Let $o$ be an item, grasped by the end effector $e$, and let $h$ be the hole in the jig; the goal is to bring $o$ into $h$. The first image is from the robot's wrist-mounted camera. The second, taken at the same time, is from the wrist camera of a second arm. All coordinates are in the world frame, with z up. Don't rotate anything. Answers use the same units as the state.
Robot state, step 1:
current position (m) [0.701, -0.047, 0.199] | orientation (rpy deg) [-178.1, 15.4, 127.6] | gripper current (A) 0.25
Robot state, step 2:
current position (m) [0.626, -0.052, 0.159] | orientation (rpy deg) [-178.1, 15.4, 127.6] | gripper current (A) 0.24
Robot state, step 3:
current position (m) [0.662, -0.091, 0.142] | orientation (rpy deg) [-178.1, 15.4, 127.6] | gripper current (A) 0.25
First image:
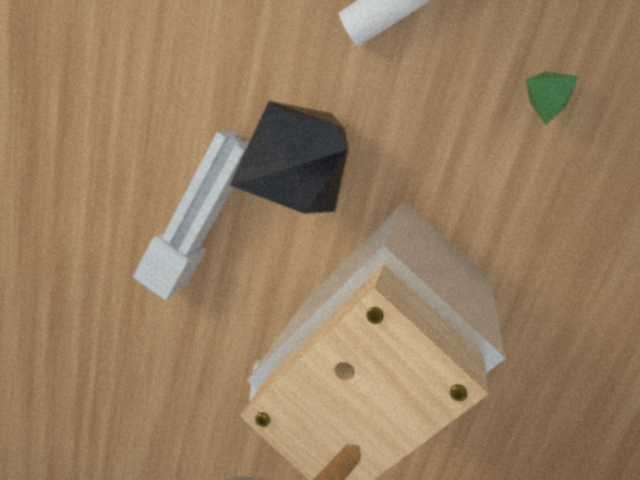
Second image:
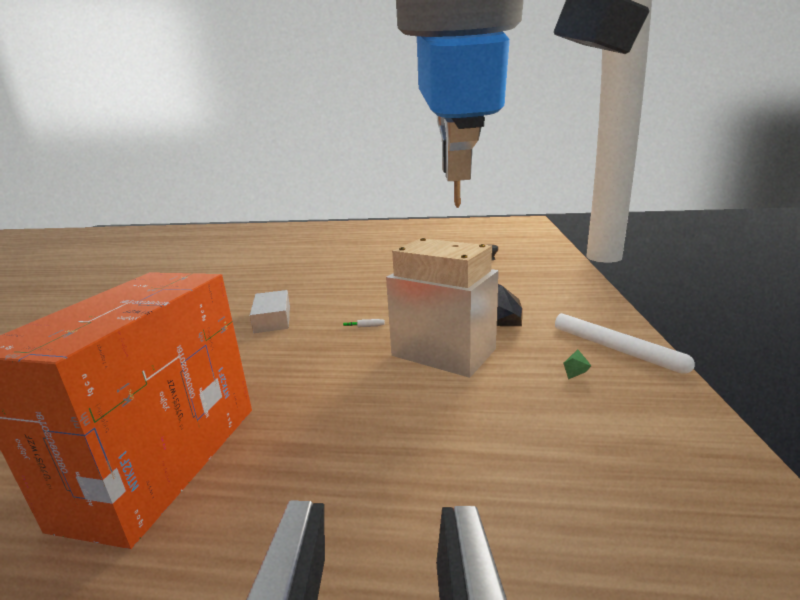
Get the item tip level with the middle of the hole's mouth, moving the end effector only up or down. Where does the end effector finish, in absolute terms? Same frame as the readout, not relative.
[0.662, -0.091, 0.112]

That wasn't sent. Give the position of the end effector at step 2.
[0.626, -0.052, 0.159]
